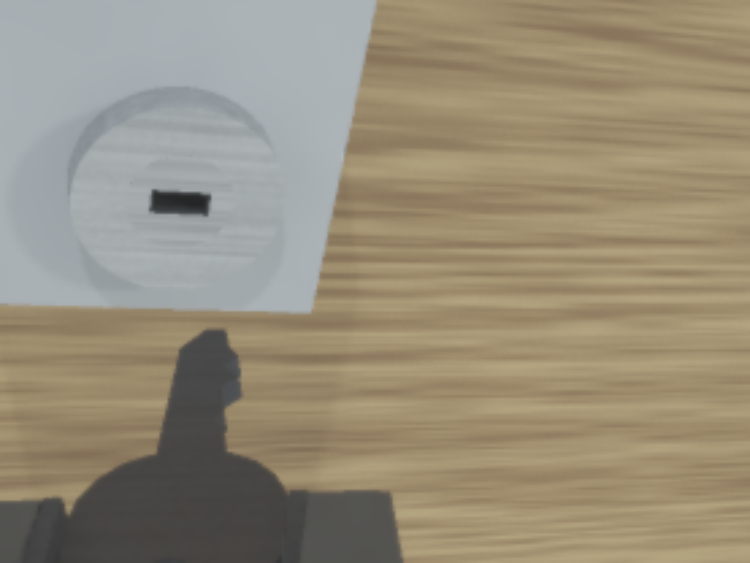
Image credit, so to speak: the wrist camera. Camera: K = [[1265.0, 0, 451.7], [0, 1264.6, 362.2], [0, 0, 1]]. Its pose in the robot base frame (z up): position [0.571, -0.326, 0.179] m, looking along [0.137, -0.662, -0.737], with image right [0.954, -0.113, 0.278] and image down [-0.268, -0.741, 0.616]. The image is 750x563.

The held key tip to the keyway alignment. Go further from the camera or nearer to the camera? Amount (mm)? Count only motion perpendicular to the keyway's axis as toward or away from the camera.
0.4 mm further

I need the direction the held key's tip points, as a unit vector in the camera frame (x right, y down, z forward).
[-0.03, -0.62, 0.78]

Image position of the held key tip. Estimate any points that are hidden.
(217, 338)

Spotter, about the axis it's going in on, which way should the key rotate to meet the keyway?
Clockwise

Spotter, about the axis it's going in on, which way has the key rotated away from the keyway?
Counterclockwise

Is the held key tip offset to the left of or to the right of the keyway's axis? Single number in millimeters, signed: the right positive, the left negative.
0.6

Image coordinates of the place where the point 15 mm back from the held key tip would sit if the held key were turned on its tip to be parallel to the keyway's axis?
(241, 438)

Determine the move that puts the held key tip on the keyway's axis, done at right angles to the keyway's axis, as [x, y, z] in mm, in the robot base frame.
[-0.6, -0.3, 0.0]

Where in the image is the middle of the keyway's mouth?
(180, 202)

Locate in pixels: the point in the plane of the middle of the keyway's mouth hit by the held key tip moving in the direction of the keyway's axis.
(184, 199)

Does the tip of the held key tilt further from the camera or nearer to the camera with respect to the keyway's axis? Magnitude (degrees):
2° further

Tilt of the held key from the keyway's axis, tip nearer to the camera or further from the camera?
further

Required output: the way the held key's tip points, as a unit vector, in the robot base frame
[0.24, -0.06, -0.97]

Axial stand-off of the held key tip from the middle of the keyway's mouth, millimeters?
26.7 mm
